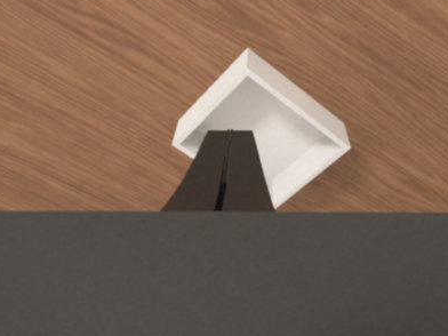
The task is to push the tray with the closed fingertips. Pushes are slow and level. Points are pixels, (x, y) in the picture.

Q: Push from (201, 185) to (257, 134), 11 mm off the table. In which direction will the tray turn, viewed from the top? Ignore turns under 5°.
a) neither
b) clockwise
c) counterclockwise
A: a
